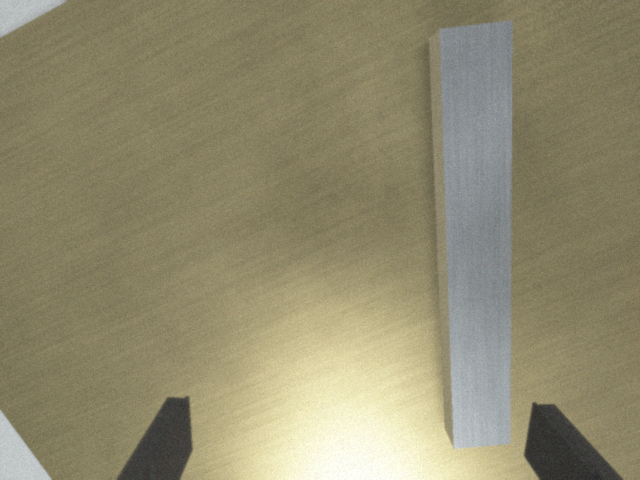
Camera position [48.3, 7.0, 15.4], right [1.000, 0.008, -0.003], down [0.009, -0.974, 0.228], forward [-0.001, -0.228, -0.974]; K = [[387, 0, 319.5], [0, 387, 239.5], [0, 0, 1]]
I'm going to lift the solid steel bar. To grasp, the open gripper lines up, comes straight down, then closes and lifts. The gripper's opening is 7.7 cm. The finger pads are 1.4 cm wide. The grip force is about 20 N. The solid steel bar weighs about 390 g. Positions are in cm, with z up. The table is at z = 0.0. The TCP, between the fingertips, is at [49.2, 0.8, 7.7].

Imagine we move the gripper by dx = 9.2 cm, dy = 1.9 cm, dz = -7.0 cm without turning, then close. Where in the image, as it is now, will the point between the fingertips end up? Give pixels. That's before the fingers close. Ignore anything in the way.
[576, 262]

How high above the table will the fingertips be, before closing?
0.7 cm

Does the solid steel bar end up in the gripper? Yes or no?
No

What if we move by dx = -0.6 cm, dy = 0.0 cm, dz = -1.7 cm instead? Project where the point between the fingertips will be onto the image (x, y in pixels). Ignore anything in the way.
[330, 381]

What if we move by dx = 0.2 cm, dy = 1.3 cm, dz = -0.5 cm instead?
[366, 361]
